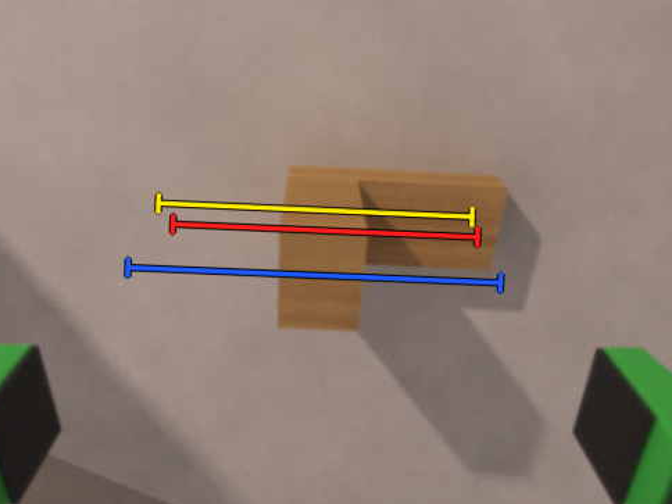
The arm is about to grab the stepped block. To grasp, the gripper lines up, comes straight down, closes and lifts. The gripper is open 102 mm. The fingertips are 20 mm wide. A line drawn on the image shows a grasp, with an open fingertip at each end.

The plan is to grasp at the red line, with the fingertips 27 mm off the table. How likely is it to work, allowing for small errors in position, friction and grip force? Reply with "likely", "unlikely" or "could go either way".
likely
